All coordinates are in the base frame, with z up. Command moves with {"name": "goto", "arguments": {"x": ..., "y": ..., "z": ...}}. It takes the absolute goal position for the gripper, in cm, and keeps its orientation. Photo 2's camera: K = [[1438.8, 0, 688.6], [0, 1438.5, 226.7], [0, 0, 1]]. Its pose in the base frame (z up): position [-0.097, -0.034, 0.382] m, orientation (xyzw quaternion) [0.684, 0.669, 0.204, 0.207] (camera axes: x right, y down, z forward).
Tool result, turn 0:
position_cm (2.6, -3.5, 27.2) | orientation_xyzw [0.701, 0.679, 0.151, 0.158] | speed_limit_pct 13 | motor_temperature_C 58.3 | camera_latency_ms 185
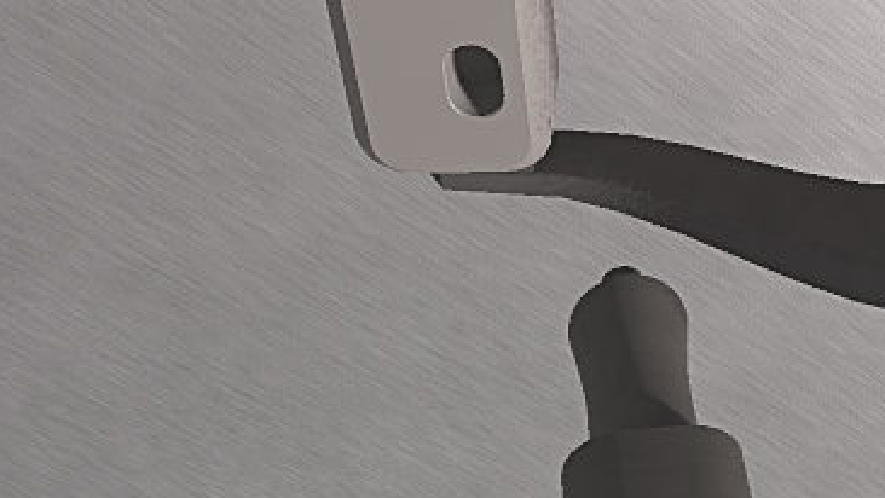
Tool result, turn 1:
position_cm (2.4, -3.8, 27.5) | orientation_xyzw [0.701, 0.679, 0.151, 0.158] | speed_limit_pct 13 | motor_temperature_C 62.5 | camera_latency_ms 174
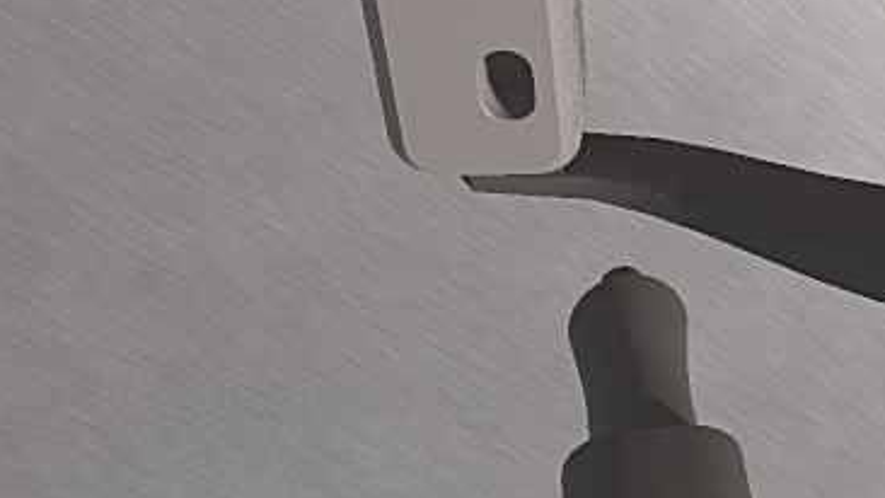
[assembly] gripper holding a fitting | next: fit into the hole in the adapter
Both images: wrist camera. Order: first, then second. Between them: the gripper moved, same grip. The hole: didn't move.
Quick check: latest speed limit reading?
13%
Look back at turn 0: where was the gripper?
(2.6, -3.5, 27.2)
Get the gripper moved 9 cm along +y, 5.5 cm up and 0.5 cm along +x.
{"name": "goto", "arguments": {"x": 2.9, "y": 5.2, "z": 33.0}}
